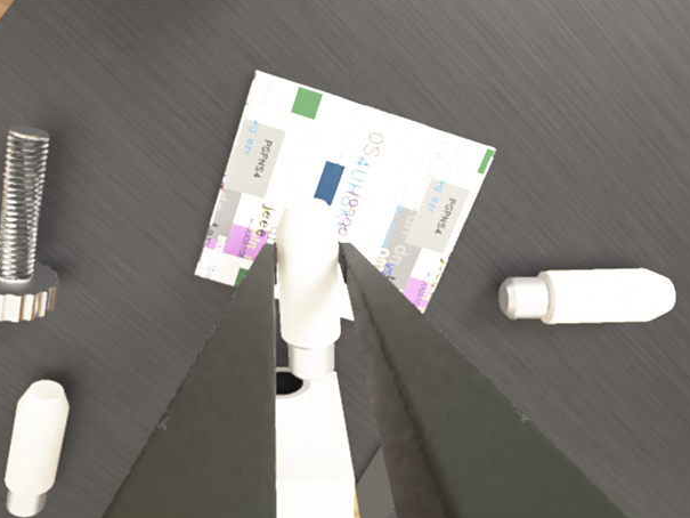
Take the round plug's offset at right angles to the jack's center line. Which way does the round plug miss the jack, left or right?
right

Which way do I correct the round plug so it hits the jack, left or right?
left

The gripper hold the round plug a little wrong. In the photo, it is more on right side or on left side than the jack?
Right side

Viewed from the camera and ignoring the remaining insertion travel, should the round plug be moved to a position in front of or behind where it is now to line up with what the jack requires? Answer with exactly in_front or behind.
behind
